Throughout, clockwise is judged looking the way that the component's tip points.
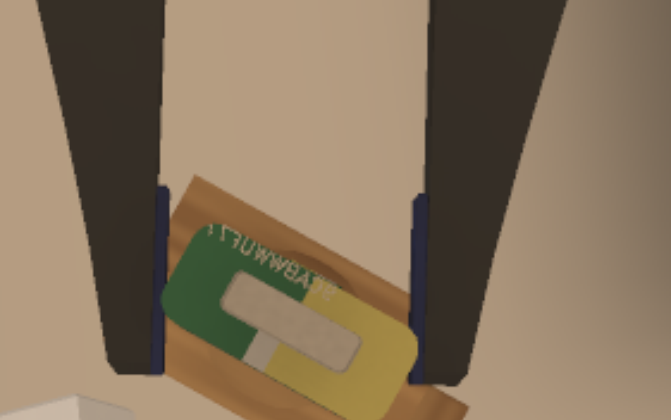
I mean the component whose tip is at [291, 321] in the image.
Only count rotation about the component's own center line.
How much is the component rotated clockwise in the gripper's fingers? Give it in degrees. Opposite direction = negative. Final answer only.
-27
